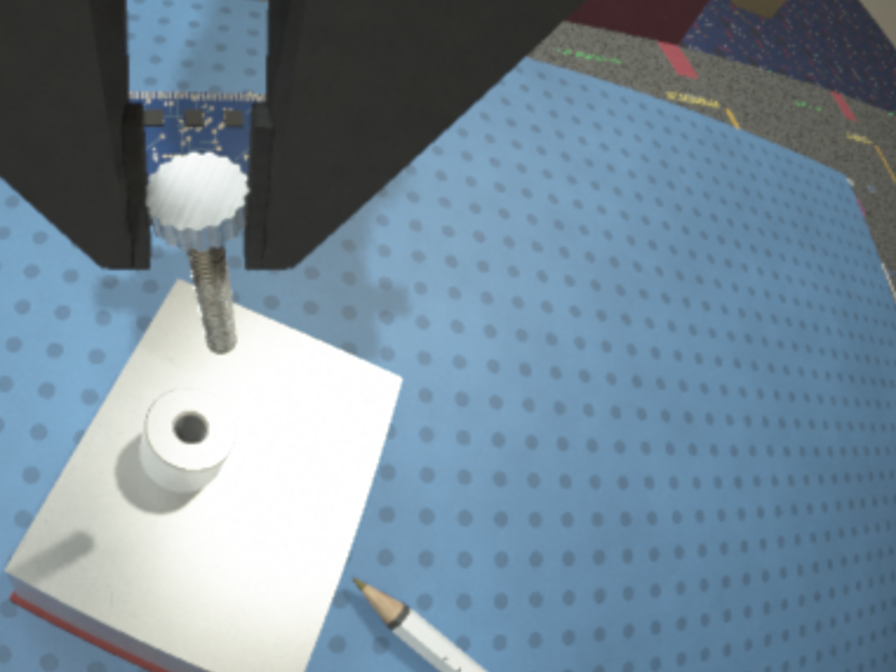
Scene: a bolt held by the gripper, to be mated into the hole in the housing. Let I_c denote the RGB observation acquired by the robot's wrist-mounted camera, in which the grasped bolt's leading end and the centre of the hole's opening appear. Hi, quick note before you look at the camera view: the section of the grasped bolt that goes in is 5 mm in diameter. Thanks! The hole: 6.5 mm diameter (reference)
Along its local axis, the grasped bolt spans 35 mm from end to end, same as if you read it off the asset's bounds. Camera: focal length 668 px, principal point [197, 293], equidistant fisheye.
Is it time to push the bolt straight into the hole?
No. Swing the bolt's back end 14 deg right and 7 deg farther from the camera, pivoting on its tip. Shift the bolt 1.1 mm farther from the camera. Then guide it straight in.
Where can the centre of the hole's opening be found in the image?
[191, 427]
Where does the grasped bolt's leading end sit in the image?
[221, 342]
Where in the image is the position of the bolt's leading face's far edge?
[225, 329]
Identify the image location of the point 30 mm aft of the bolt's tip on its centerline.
[200, 217]
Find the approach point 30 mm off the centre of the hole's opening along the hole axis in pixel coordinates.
[218, 349]
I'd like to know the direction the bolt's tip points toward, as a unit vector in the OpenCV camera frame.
[0.11, 0.55, 0.83]
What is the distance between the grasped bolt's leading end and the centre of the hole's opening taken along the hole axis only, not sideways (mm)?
33.9 mm
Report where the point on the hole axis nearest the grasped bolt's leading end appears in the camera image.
[222, 336]
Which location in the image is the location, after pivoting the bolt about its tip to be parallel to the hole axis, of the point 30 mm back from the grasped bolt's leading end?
[267, 210]
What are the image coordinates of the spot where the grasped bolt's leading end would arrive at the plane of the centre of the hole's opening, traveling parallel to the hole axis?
[190, 432]
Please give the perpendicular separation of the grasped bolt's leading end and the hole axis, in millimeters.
1.1 mm
